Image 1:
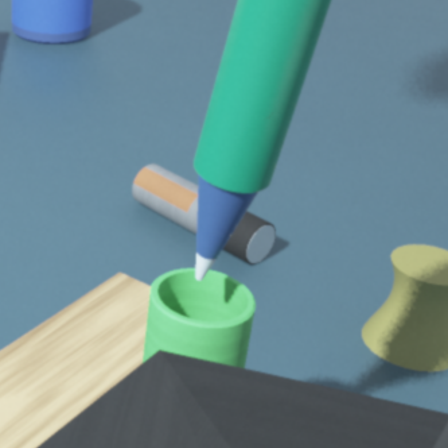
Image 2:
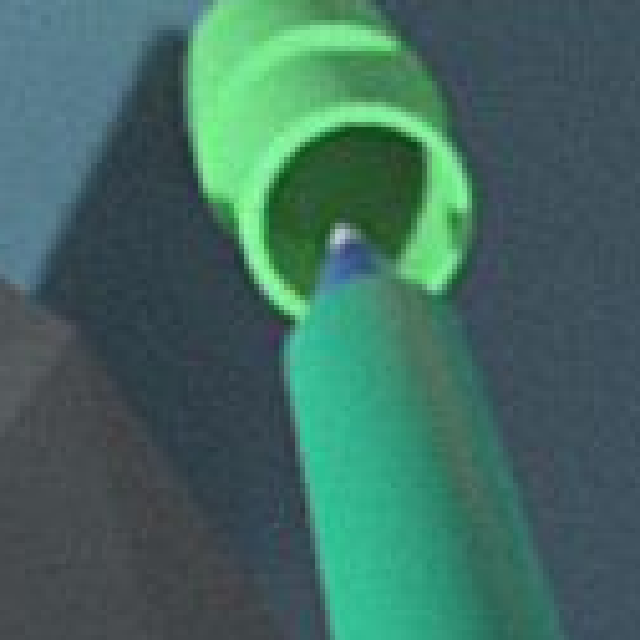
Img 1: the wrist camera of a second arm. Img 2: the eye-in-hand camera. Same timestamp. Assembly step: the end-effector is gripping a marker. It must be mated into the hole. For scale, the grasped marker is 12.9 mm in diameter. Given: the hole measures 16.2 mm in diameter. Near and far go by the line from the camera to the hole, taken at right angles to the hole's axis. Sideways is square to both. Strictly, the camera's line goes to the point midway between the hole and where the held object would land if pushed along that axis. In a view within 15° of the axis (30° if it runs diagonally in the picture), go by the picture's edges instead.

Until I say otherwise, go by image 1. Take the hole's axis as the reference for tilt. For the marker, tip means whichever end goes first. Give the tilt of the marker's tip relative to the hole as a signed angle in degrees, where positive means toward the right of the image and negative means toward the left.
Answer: -7°
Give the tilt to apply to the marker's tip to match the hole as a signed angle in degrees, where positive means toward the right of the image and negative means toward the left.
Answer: +7°
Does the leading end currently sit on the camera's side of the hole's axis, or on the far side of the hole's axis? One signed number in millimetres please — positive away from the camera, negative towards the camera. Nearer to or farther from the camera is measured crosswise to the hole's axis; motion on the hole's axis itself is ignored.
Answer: -1
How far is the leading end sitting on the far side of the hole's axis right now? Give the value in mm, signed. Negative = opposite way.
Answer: -1
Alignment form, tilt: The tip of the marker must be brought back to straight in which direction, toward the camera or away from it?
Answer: The tip must be brought back 5° toward the camera.
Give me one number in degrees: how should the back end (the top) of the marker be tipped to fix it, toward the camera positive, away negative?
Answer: -5°
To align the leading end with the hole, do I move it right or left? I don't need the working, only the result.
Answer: right
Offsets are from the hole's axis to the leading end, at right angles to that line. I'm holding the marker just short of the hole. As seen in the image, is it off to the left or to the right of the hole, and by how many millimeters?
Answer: To the left, 1 mm
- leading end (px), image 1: (199, 278)
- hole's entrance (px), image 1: (202, 295)
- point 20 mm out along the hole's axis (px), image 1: (216, 198)
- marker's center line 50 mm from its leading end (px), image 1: (277, 21)
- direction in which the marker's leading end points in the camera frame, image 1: [-0.11, 0.82, 0.56]
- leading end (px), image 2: (344, 232)
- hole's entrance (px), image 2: (358, 220)
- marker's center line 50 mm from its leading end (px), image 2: (421, 543)
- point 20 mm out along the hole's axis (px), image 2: (390, 284)
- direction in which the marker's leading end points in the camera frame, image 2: [0.01, -0.57, 0.82]
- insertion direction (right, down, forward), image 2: [0.01, -0.44, 0.90]
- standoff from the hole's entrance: 4 mm
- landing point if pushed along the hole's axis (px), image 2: (337, 219)
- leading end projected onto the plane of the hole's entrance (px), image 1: (196, 298)
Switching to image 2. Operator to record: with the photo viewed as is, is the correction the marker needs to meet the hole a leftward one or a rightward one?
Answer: Rightward
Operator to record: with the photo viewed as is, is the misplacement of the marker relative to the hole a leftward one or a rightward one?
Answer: Leftward
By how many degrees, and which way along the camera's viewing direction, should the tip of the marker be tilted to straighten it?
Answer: 7° away from the camera
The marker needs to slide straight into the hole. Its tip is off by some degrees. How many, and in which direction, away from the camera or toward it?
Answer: 7 degrees, toward the camera.
